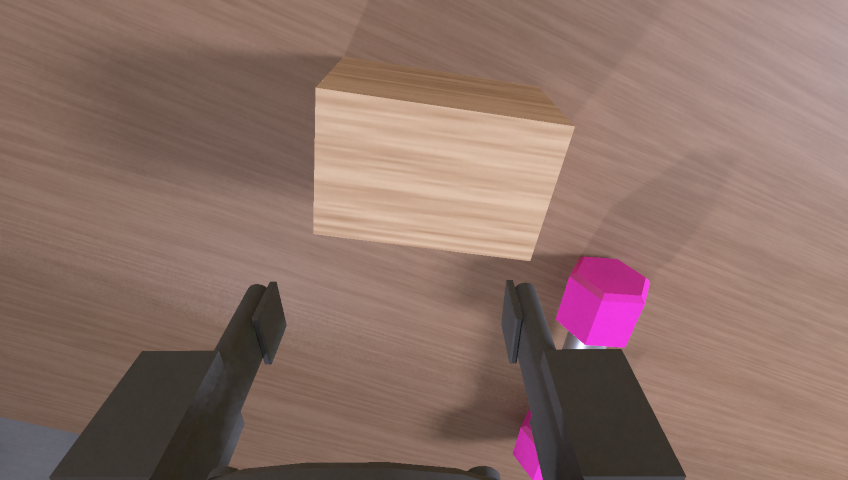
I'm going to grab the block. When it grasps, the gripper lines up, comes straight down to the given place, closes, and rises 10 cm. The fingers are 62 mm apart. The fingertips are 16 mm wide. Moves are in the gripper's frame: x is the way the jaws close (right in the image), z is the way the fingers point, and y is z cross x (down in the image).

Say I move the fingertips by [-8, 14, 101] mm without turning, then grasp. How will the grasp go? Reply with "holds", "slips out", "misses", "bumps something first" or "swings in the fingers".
bumps something first
